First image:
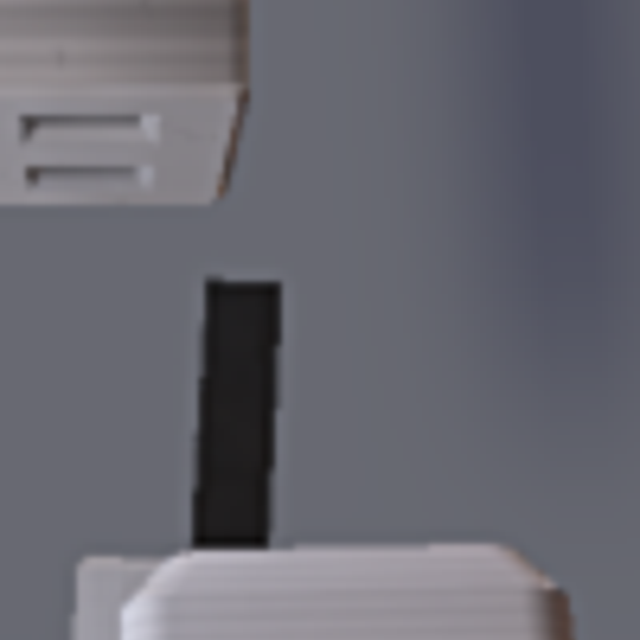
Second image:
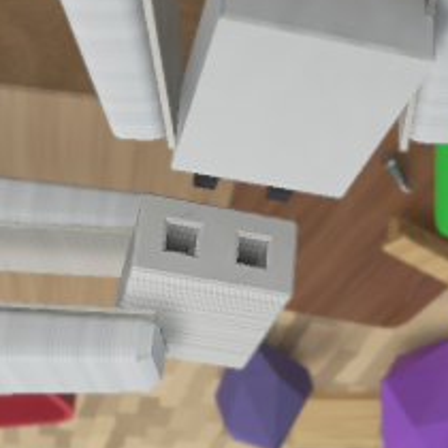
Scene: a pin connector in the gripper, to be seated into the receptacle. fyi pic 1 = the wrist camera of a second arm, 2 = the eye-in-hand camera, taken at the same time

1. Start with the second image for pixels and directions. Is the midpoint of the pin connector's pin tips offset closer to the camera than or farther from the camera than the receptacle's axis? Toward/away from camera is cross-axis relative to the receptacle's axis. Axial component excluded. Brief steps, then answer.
The second image: tip at (241, 184), receptacle at (218, 243)
The first image: tip at (240, 307), receptacle at (89, 155)
Let g be the gap along the axis, d the offset away from the second image's camera, and s the offset to the right in the second image
s ≈ -0.3 mm
In the second image it looks 6.8 mm out along the axis: 0.48 g + 0.88 d = 6.8
In the first image it looks 5.0 mm out along the axis: 0.98 g + 0.05 d + 0.19 s = 5.0
Solving: g = 4.9 mm, d = 5.1 mm
Answer: Farther
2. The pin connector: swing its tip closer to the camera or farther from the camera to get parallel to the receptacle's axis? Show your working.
If it were straight, the pin connector would be seen about 33° from end-on
It's seen about 29° from end-on
Its tail end leans 33 - 29 = 4° closer to the camera, so its tip points farther from the camera
Answer: Closer
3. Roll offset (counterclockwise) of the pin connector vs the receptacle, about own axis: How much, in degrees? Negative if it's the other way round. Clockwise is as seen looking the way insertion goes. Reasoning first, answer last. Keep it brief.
Across its tip, its midline runs from (193, 176) to (288, 192)
Matched to the receptacle, that would run from (193, 175) to (287, 193)
So it's rolled about 2° counterclockwise
Answer: +2
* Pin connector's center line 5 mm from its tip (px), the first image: (232, 459)
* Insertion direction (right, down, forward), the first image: [0.00, -0.98, 0.19]
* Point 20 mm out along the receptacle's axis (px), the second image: (261, 147)
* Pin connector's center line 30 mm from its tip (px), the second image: (318, 20)
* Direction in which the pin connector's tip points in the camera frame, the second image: [-0.25, 0.35, 0.90]
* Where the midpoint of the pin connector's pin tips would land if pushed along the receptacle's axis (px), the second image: (231, 206)
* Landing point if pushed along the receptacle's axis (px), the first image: (239, 161)
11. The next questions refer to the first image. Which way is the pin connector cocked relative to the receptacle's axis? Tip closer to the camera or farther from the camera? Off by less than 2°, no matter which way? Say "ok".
ok
